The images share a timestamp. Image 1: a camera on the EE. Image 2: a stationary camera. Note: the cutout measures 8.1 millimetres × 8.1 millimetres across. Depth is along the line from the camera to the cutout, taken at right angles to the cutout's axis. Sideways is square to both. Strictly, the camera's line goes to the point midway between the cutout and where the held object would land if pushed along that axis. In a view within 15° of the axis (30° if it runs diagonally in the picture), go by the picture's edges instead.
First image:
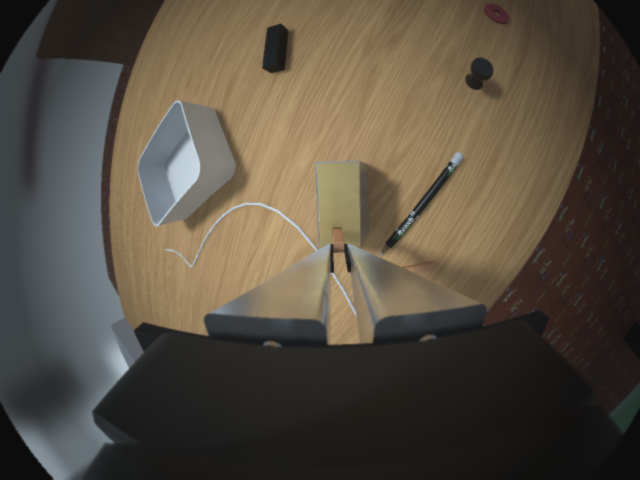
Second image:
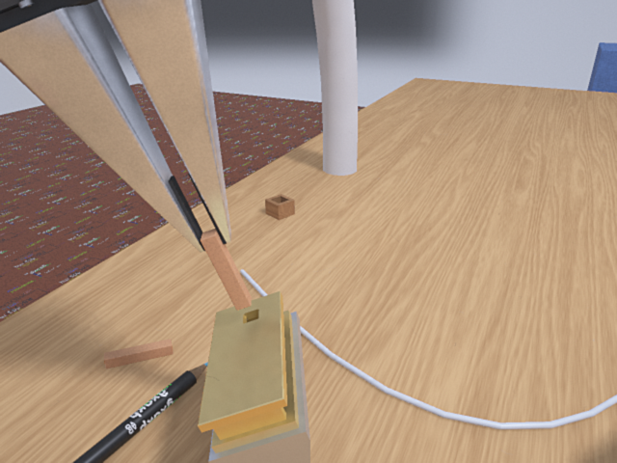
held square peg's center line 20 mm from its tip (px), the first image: [338, 239]
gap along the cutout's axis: 8 mm
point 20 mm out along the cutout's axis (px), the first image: [338, 238]
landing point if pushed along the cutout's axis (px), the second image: [251, 317]
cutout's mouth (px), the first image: [337, 232]
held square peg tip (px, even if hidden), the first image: [337, 233]
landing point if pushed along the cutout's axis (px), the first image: [337, 230]
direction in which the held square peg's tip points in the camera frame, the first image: [0.04, -0.25, 0.97]
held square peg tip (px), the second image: [244, 304]
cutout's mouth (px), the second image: [250, 316]
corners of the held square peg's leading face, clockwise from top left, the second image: [238, 302], [250, 298], [250, 306], [237, 310]
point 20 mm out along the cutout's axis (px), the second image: [234, 282]
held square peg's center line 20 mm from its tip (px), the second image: [226, 269]
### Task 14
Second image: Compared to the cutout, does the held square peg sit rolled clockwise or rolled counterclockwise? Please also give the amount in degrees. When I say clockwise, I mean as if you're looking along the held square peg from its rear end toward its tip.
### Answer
Can't tell exactly from this view: somewhere between 24 deg clockwise and 5 deg counterclockwise. A closer look or another angle would help.
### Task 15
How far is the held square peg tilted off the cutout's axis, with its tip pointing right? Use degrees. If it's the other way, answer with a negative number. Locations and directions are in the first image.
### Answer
0
